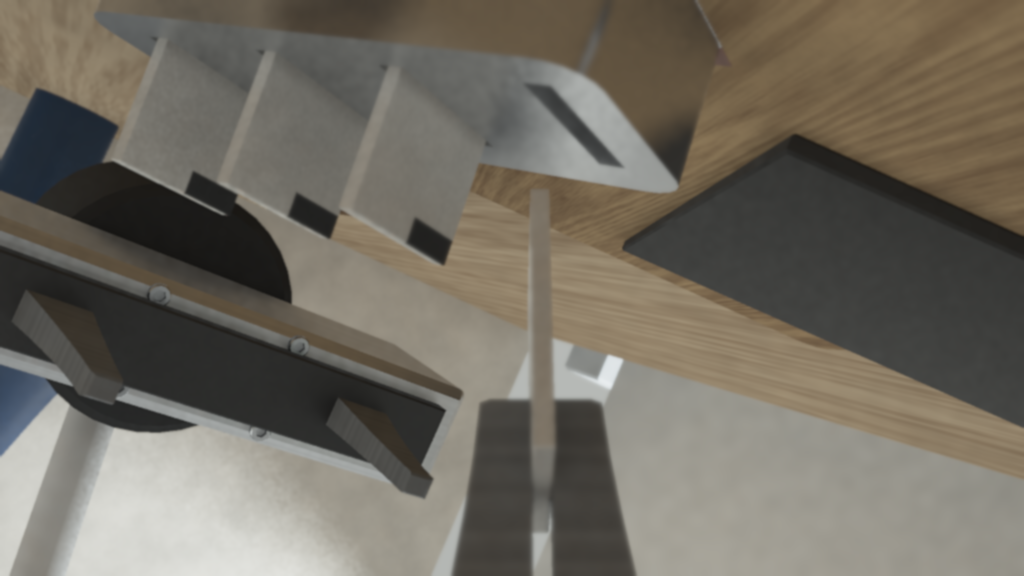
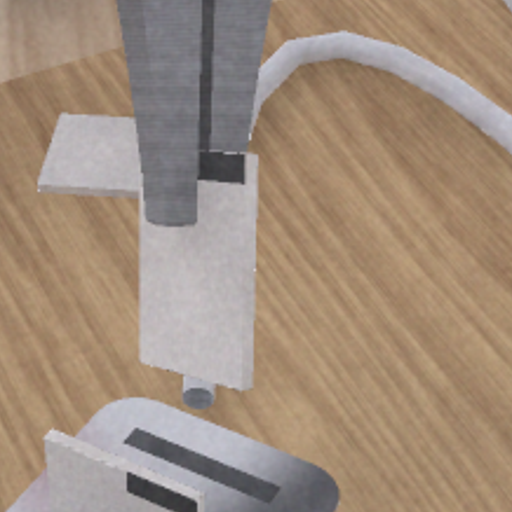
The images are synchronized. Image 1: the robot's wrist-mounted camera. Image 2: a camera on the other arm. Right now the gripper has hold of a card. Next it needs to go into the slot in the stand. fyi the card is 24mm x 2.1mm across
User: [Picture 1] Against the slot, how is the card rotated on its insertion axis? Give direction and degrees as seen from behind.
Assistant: Clockwise 23°
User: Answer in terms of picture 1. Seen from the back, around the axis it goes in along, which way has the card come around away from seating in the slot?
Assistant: Clockwise
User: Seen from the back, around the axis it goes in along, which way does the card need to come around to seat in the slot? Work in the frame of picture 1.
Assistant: Counterclockwise
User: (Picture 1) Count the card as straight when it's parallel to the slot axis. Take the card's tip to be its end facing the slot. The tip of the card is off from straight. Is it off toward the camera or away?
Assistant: away
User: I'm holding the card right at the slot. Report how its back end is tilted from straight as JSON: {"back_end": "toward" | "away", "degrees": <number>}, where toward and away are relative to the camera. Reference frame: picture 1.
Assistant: {"back_end": "toward", "degrees": 26}
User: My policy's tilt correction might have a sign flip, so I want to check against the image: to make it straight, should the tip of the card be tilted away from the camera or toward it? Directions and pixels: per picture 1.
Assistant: The tip should be tilted toward the camera.
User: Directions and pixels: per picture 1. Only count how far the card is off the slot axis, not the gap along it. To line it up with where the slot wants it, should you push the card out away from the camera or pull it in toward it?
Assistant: Push out
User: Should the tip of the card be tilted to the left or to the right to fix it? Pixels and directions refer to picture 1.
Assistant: The tip should be tilted to the right.
